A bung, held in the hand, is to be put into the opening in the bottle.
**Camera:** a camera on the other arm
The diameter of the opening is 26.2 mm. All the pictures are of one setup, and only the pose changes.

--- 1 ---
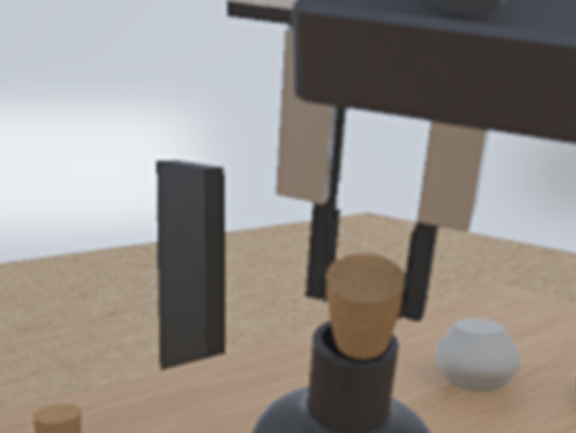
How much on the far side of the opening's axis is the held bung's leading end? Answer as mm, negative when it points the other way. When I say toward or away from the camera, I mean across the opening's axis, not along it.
-3

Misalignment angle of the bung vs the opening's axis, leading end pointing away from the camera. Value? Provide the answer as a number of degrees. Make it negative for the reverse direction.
+11
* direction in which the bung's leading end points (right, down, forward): [-0.01, 0.82, 0.57]

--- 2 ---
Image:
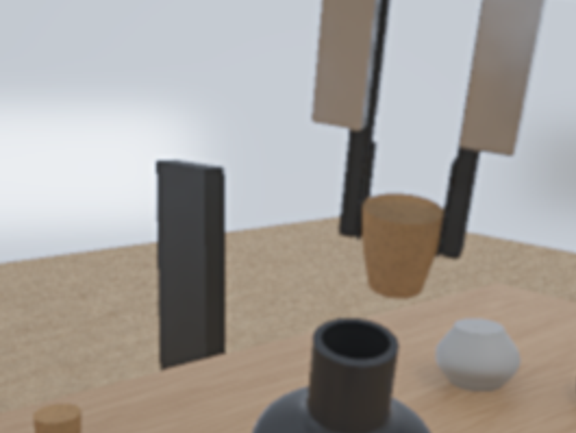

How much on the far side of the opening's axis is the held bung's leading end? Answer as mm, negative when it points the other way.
-4

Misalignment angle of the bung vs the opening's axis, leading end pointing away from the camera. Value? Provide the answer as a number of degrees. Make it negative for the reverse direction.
0
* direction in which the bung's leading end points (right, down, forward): [-0.05, 0.91, 0.41]

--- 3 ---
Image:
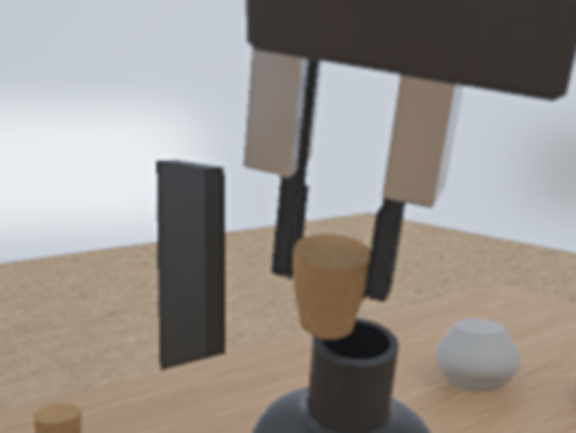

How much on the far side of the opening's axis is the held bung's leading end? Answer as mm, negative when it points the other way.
-5

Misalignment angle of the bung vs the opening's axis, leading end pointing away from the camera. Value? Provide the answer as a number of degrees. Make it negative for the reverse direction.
0
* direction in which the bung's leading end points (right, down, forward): [-0.08, 0.91, 0.41]
